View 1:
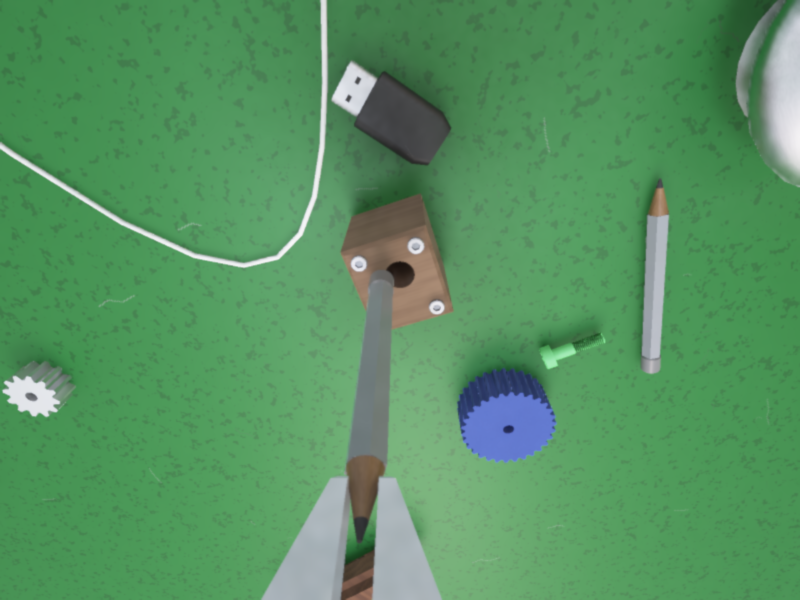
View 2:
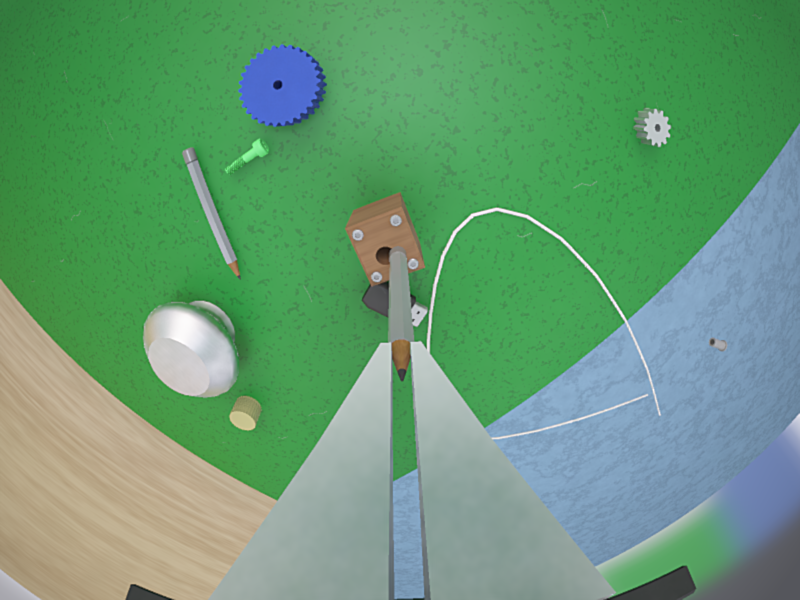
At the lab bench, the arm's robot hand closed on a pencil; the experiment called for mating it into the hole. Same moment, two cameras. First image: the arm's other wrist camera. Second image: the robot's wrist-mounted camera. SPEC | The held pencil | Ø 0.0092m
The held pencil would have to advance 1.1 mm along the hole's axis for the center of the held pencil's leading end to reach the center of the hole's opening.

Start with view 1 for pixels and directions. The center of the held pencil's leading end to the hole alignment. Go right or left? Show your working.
Leading end at (381, 279), hole at (400, 274)
Gap along the axis ≈ 1.1 mm
Pushed straight in, it lands at (381, 278)
Its miss has a component of 18.1 px left
Scale that way ≈ 2.68 px/mm
Offset = 18.1 / 2.68 = 6.8 mm
Final answer: right
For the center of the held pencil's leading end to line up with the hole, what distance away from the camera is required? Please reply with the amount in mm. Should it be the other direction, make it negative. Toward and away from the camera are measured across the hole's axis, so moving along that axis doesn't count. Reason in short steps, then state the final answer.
View 1: leading end at (381, 279), hole at (400, 274)
View 2: leading end at (397, 253), hole at (385, 255)
Let g be the gap along the axis, d the offset away from view 1's camera, and s the offset to the right in view 1
s ≈ -6.8 mm
In view 1 it looks 1.9 mm out along the axis: 0.42 g + 0.91 d + 0.04 s = 1.9
In view 2 it looks -1.7 mm out along the axis: 0.36 g - 0.93 d + 0.05 s = -1.7
Solving: g = 1.1 mm, d = 1.9 mm
Final answer: -1.9
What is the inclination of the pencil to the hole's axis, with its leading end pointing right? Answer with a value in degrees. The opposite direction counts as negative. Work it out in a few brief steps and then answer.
Leading end at (381, 279)
50 mm back along its center line: (374, 359)
If it were straight, that would be at (374, 359)
The difference has a component of 0.0 px right
At about 3.66 px/mm, that's 0.0 / 3.66 = 0.0 mm
Its tail end leans asin(0.0 / 50) = 0° that way
Final answer: 0
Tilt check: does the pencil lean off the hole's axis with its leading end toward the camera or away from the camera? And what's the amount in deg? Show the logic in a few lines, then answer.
If it were straight, the pencil would be seen about 26° from end-on
It's seen about 26° from end-on
Its tail end leans 26 - 26 = 0°
Final answer: 0°
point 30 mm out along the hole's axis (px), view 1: (399, 315)
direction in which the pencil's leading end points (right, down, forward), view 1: [0.00, -0.48, 0.88]
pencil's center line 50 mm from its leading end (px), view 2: (399, 295)
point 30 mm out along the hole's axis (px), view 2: (384, 278)
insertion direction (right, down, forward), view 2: [-0.02, -0.47, 0.88]
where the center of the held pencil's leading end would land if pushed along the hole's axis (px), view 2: (397, 252)
